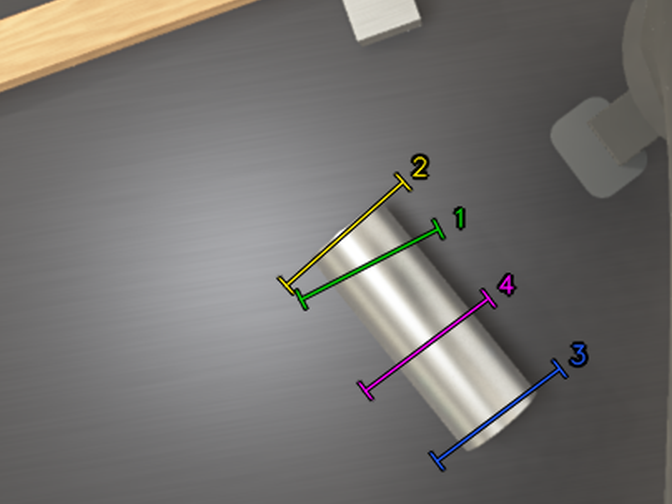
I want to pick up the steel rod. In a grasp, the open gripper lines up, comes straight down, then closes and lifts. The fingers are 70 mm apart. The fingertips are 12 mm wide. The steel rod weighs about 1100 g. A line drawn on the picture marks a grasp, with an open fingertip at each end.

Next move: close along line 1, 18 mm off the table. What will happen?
It swings in the fingers, since they grip too far from its center of mass.
